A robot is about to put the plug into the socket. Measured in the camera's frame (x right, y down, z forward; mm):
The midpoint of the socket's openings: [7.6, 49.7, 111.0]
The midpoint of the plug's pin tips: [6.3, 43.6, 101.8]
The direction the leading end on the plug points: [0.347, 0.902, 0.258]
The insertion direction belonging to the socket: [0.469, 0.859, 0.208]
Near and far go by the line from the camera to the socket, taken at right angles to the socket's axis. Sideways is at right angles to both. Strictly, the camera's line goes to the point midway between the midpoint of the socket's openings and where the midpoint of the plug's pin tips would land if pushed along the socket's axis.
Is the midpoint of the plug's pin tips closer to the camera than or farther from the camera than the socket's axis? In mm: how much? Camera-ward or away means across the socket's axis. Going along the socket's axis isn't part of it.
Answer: 7.9 mm closer

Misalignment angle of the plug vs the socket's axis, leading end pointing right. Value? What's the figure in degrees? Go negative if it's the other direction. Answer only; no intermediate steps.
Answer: -7

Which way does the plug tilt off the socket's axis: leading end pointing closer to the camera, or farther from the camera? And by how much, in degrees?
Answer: 4 degrees farther
